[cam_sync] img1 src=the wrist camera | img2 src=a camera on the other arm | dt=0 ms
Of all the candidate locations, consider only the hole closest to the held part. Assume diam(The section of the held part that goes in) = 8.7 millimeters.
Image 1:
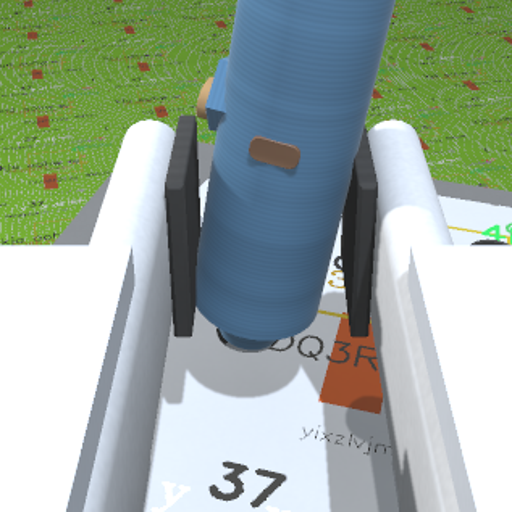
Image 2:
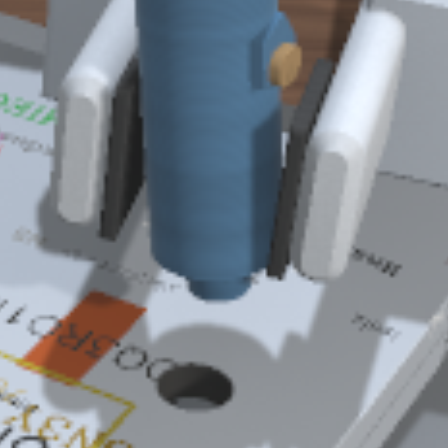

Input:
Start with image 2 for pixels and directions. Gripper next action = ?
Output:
Tilt the held part's tail end 7 degrees right and 3 degrees to the near side, pivoting on its tip. Shift the held part 2 mm left and 10 mm to the near side. Then guide it straight in.
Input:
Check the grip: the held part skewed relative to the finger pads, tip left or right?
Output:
Right
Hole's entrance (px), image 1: (249, 330)
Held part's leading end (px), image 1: (248, 329)
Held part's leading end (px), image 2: (219, 285)
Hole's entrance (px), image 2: (195, 386)
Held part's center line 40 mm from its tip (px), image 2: (206, 9)
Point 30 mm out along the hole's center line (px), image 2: (211, 193)
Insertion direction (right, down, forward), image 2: [-0.05, 0.83, 0.56]
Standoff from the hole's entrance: 9 mm
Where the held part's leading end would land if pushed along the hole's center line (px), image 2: (214, 341)
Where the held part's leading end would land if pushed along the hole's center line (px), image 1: (246, 378)
